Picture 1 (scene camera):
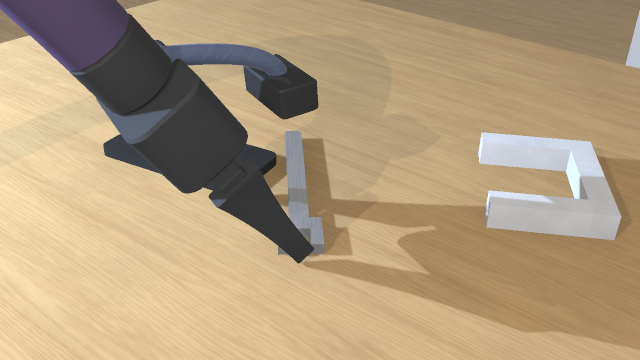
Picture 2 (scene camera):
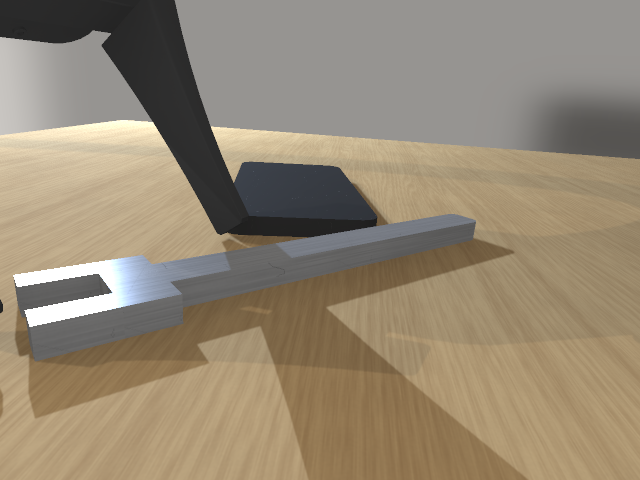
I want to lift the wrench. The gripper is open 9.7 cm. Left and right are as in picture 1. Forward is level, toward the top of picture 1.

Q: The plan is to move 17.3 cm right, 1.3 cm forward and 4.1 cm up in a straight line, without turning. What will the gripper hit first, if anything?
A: Nothing
